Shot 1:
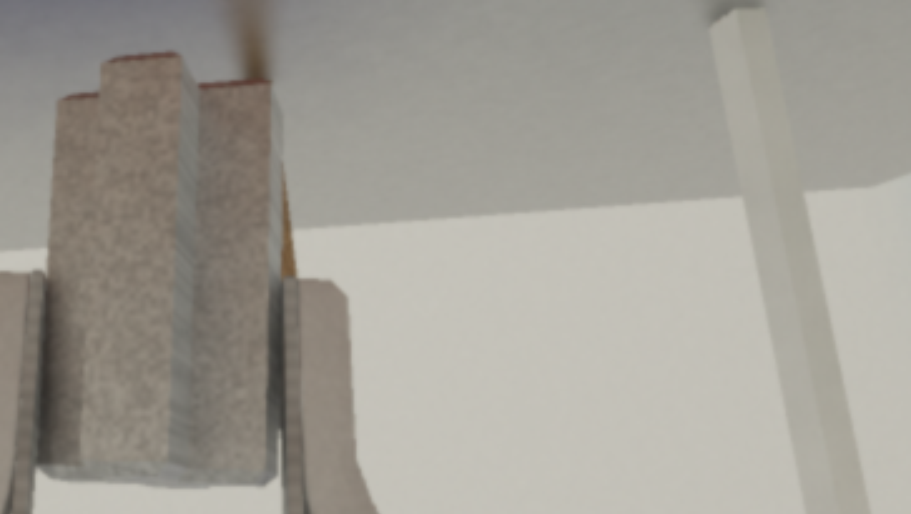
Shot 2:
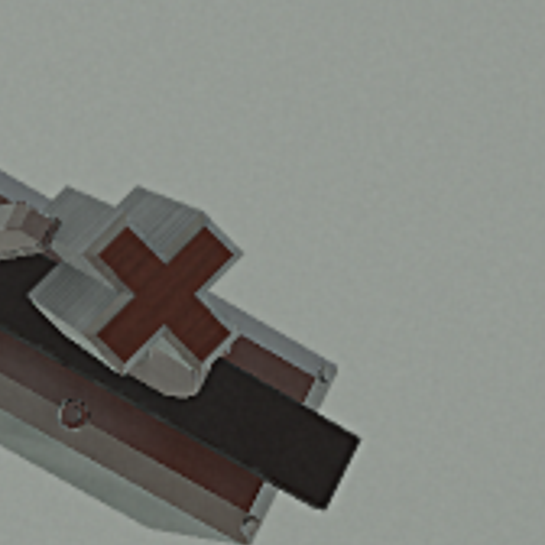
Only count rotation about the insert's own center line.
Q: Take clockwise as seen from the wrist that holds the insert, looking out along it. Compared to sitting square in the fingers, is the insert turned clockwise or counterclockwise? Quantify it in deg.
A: counterclockwise, 15°

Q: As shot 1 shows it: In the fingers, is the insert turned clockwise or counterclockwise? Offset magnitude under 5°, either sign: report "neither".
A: counterclockwise

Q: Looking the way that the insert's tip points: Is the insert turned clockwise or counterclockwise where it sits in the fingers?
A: counterclockwise

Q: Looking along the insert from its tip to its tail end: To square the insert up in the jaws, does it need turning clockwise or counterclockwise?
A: counterclockwise
